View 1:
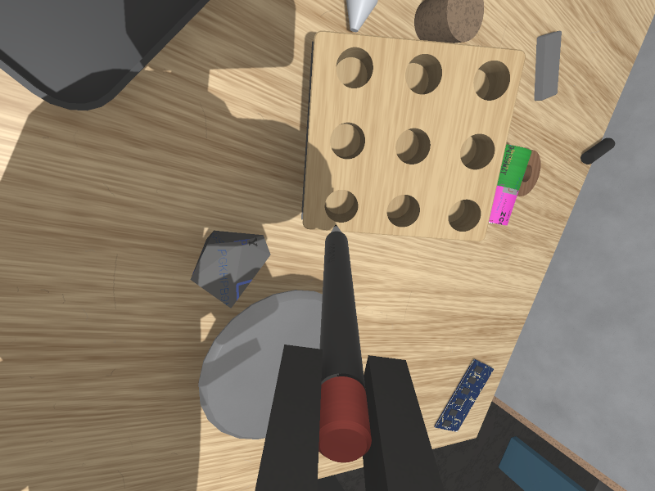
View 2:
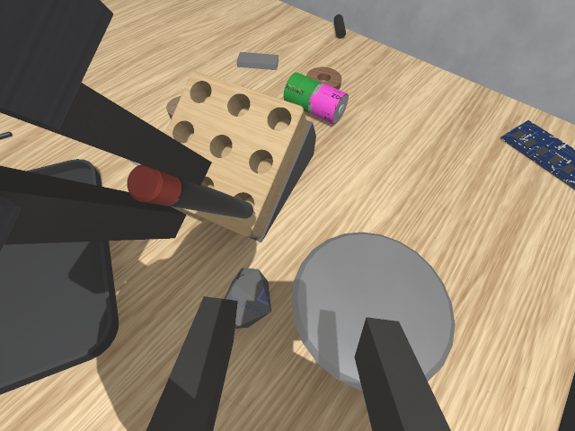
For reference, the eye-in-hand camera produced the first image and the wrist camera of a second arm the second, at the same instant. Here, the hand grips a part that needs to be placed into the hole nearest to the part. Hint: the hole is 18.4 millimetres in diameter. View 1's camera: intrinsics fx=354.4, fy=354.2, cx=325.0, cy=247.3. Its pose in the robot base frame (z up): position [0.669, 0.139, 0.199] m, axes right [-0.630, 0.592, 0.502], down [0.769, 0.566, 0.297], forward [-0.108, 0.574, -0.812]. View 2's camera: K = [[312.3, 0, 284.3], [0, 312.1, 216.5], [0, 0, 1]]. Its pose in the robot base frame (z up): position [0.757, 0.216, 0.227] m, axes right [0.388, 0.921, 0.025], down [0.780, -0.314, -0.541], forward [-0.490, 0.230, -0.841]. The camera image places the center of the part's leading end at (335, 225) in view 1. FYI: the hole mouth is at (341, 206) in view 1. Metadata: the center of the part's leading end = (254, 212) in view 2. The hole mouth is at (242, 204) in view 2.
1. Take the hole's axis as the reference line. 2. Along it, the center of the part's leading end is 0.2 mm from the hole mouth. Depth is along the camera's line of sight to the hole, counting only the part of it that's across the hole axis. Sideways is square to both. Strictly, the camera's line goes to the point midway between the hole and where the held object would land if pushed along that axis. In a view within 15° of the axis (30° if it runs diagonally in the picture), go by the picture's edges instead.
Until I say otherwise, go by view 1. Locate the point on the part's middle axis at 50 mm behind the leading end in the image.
(337, 261)
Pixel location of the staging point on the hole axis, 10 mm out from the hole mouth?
(342, 210)
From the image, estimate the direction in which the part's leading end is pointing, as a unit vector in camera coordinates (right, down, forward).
[0.02, -0.37, 0.93]
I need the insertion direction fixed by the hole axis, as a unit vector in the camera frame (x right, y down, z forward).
[-0.02, -0.30, 0.95]
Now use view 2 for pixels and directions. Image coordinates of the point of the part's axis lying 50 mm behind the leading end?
(234, 207)
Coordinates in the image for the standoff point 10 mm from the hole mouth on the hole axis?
(237, 202)
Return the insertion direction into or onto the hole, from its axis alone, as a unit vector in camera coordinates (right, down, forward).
[0.19, 0.10, 0.98]
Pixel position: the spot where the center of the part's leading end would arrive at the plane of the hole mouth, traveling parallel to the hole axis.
(254, 212)
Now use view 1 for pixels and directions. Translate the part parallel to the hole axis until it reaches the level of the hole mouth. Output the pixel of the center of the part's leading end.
(335, 225)
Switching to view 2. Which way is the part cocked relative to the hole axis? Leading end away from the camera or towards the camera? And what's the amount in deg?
away, 4°
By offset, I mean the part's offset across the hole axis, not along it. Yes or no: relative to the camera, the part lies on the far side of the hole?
No
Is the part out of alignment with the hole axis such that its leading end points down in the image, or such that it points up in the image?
up
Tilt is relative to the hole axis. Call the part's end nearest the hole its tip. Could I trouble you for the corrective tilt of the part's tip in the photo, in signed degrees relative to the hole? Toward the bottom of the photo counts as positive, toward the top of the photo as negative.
+2°
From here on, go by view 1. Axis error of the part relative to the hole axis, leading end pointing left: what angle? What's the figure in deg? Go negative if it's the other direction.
-2
